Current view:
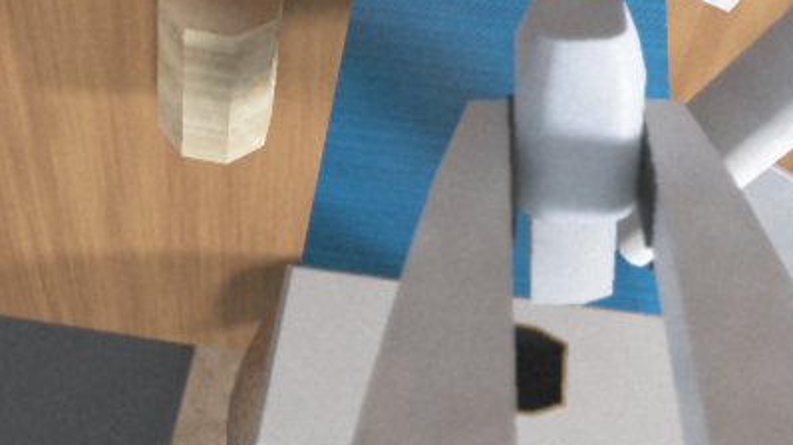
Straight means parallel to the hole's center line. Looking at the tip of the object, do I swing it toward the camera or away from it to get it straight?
Away

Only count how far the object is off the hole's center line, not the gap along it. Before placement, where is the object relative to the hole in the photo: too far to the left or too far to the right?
It's too far to the right.

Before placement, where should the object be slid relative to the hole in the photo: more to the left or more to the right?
It should be slid more to the left.

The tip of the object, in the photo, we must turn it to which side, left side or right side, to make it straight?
left

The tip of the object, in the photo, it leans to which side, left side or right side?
right

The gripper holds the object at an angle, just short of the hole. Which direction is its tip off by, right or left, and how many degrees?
Right, 10.7 degrees

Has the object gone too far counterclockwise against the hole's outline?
Yes

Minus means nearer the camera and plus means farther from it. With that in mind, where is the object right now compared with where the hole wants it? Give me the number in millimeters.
+2 mm

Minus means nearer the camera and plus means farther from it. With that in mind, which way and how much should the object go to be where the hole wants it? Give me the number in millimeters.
-2 mm

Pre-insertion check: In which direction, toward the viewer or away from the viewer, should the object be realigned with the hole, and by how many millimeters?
Toward the viewer, 2 mm
